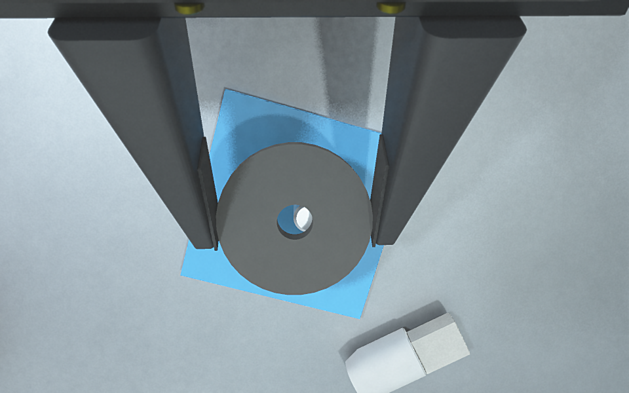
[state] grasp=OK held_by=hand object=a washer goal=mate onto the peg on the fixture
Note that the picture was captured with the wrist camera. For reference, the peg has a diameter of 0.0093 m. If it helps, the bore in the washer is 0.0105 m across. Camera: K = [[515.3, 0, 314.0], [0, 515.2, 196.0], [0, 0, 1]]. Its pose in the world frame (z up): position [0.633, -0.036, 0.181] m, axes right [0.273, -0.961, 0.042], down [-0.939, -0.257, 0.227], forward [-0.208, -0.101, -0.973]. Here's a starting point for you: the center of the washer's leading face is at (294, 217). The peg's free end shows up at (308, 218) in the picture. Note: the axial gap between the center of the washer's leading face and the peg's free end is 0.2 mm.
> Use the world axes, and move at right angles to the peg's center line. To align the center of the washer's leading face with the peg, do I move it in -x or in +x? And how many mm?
0.7 mm +x

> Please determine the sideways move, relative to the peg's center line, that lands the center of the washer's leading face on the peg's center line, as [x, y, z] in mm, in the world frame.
[0.7, -4.2, 0.0]

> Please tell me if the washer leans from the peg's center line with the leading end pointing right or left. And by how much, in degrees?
0°

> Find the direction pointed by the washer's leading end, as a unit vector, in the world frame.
[0.00, 0.00, -1.00]

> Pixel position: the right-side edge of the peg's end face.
(321, 217)

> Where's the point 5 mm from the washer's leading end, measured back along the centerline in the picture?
(294, 221)

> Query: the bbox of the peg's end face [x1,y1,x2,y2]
[296, 206, 321, 230]

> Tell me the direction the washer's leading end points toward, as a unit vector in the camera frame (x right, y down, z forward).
[-0.05, -0.23, 0.97]

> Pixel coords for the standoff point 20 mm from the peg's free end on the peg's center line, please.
(311, 238)

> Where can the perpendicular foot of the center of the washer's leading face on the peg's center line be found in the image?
(308, 218)

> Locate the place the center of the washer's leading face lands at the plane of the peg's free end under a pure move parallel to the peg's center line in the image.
(294, 217)

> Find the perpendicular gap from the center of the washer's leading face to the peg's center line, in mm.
4.3
